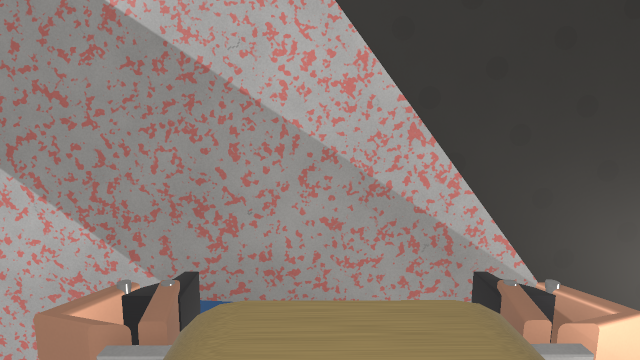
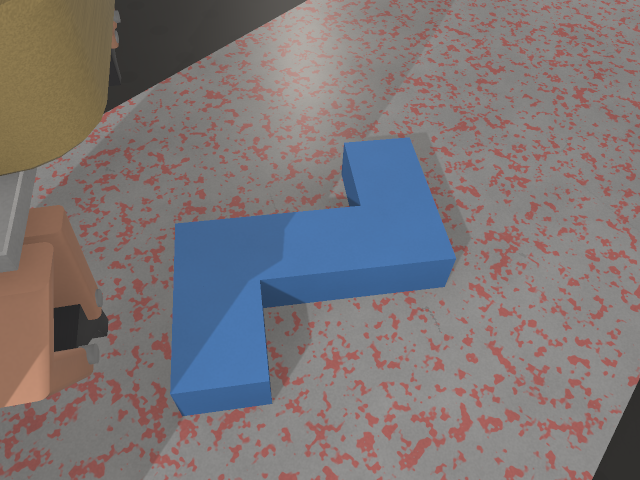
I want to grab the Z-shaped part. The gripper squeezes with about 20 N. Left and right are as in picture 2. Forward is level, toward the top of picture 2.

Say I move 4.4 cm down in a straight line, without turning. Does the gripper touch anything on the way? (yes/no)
yes
